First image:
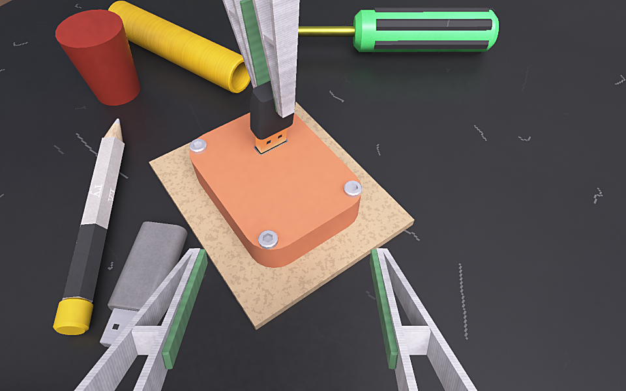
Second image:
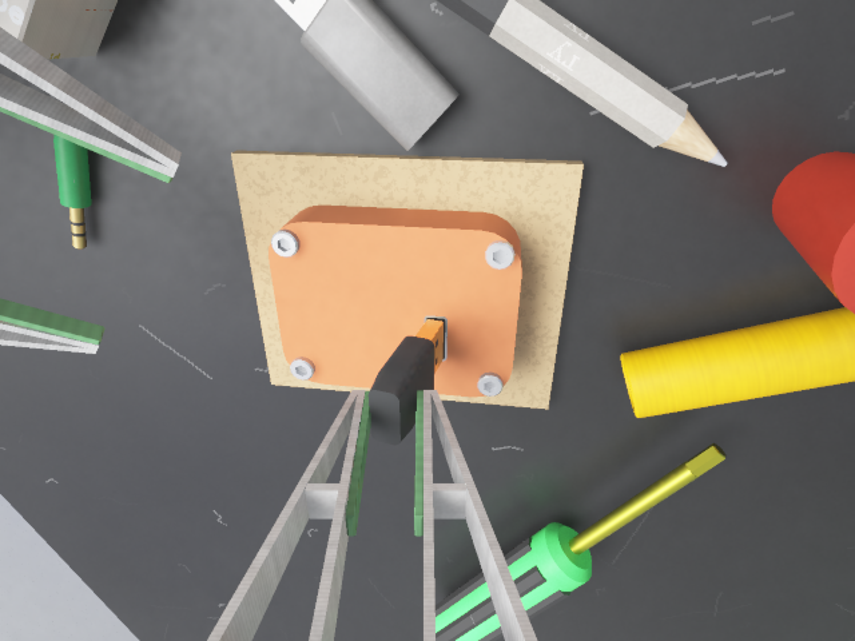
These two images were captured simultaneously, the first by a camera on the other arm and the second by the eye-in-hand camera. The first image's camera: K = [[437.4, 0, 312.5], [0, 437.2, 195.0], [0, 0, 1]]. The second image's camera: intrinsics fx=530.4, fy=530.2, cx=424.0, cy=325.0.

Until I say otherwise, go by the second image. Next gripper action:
Tilt the held USB plug's rear end 11° to the right and 2° toward the viewer, pivoting on its tip. Then slide it straight in.
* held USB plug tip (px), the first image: x=270, y=143
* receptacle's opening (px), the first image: x=270, y=144
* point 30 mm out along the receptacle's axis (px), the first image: x=264, y=86
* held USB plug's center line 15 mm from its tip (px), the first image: x=272, y=121
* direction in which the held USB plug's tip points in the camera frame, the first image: [-0.12, 0.44, 0.89]
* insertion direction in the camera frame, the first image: [0.00, 0.58, 0.81]
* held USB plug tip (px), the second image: x=435, y=339
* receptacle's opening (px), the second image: x=435, y=338
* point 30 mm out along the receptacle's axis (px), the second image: x=417, y=410
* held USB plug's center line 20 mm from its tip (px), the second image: x=407, y=382
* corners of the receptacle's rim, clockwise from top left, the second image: x=426, y=317, x=445, y=318, x=444, y=359, x=426, y=358
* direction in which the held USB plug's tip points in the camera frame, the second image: [0.33, -0.47, 0.82]
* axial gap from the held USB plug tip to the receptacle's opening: 1 mm
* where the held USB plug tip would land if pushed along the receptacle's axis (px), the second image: x=435, y=338
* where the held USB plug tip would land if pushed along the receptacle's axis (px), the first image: x=270, y=144
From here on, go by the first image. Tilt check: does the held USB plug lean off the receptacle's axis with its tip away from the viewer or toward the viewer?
away
